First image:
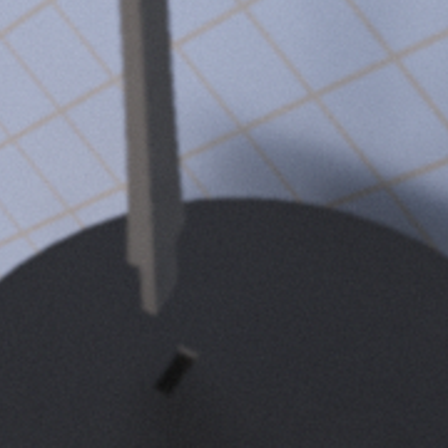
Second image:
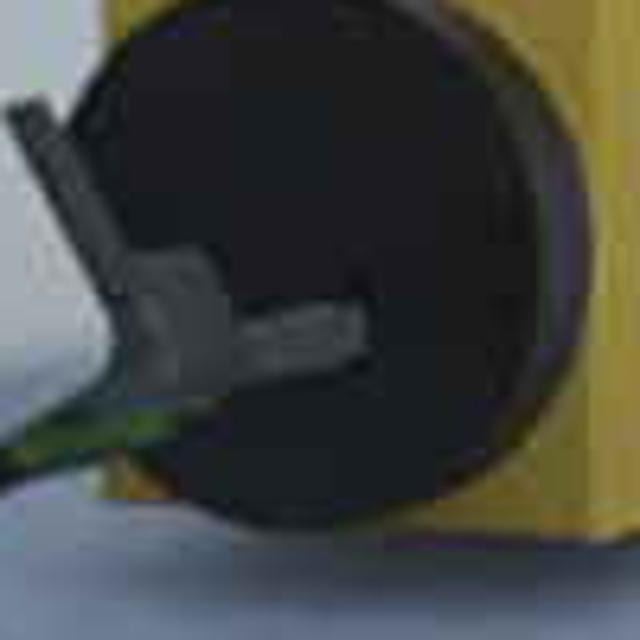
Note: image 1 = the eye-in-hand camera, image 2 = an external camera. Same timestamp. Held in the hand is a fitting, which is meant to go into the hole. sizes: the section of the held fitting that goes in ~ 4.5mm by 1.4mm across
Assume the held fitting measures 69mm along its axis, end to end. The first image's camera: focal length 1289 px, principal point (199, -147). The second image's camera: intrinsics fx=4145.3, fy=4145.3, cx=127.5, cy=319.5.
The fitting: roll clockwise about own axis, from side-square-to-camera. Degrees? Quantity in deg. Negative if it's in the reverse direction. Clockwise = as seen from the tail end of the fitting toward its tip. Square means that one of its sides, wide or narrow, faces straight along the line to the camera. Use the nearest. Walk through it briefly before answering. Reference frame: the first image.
Across its tip, its midline runs from (154, 294) to (166, 299)
Square to the camera, that would run from (153, 297) to (167, 296)
So it's rolled about 30° clockwise
Answer: 30

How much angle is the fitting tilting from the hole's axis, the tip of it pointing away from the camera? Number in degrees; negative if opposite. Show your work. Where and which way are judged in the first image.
If it were straight, the fitting would be seen about 41° from end-on
It's seen about 41° from end-on
Its tail end leans 41 - 41 = 0°
Answer: 0

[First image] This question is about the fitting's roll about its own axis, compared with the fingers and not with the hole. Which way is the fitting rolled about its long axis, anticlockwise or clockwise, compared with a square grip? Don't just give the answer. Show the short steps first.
Across its tip, its midline runs from (154, 294) to (166, 299)
Square in the fingers, that would run from (153, 297) to (167, 296)
So it's rolled about 27° clockwise
Answer: Clockwise

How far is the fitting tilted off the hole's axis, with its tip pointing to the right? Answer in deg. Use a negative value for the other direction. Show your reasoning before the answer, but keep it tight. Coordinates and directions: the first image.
Tip at (160, 296)
30 mm back along its center line: (147, 58)
If it were straight, that would be at (147, 58)
The difference has a component of 0.0 px to the left
At about 11.51 px/mm, that's 0.0 / 11.51 = 0.0 mm
Its tail end leans asin(0.0 / 30) = 0° that way
Answer: 0

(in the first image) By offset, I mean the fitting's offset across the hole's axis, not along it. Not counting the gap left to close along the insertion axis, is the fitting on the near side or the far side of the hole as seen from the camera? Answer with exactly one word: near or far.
far

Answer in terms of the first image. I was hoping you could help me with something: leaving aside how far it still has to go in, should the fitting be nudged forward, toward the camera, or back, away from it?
forward
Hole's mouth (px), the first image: (174, 370)
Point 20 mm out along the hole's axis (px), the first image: (167, 224)
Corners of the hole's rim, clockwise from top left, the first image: (179, 348), (195, 356), (169, 393), (152, 385)
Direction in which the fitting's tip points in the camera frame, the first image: [0.02, 0.87, 0.50]
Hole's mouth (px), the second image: (359, 301)
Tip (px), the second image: (359, 330)
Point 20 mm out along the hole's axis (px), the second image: (281, 316)
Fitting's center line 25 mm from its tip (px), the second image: (260, 349)
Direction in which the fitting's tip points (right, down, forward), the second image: [0.48, -0.08, 0.87]
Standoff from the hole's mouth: 6.1 mm
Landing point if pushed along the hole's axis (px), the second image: (382, 326)
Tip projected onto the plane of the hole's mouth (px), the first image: (162, 338)
